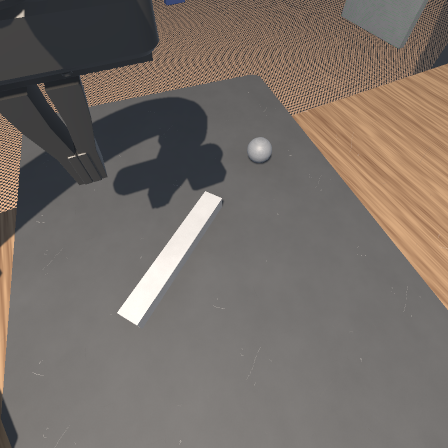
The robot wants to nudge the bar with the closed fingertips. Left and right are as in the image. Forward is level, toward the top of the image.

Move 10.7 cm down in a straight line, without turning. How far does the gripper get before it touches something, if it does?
All the way
